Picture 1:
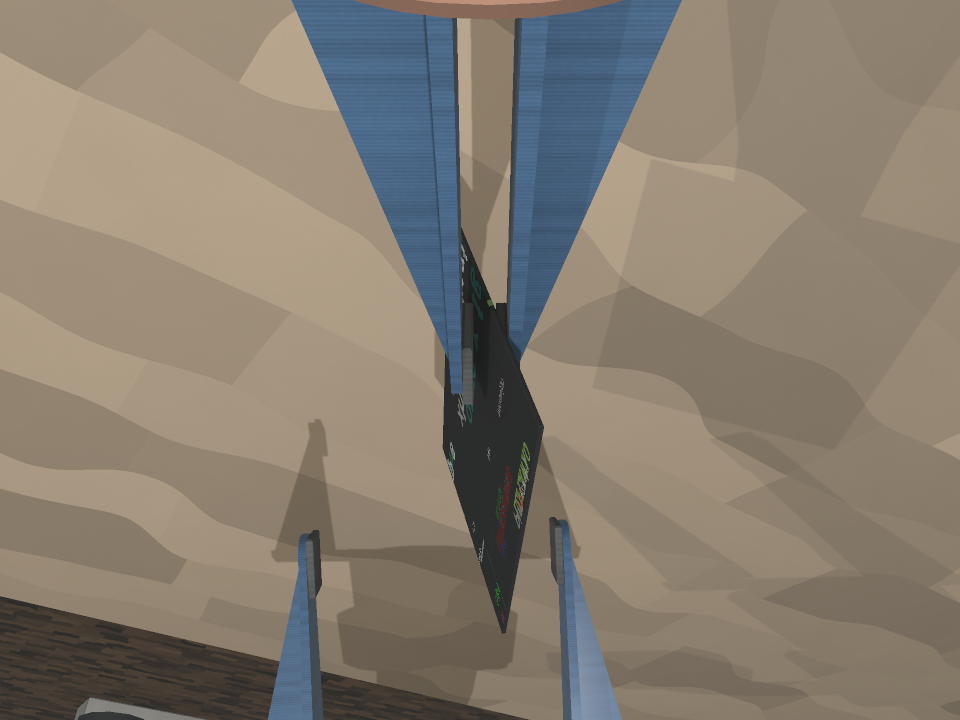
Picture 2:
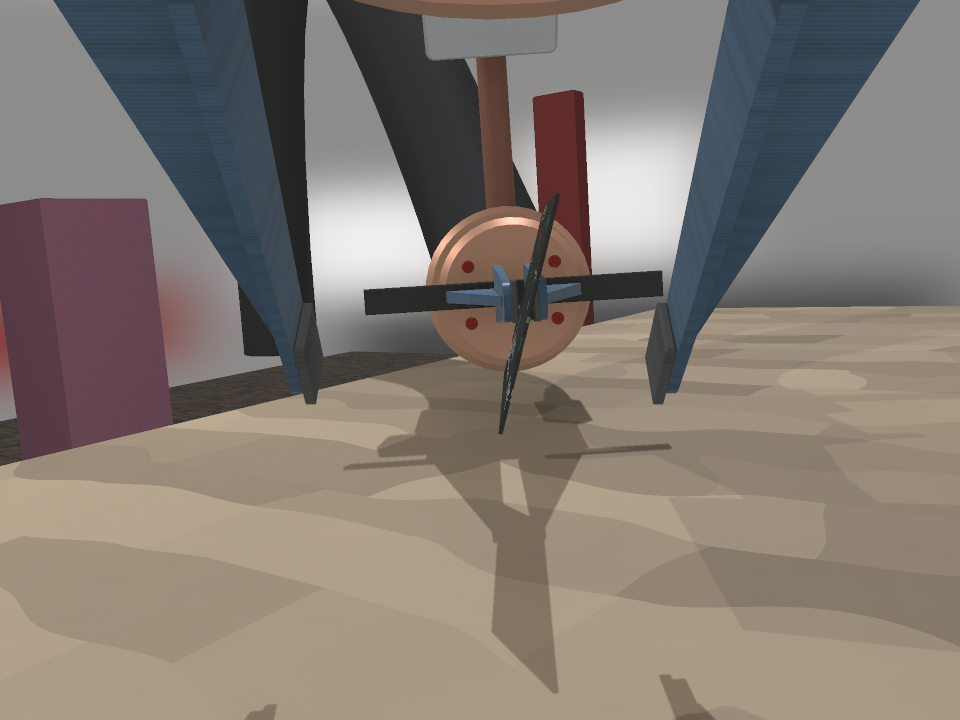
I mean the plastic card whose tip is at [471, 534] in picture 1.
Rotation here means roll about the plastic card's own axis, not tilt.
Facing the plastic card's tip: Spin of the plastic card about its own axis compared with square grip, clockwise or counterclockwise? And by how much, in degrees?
17° clockwise
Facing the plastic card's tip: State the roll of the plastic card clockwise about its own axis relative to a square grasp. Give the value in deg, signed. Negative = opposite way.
17
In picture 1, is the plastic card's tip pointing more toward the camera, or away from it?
Away
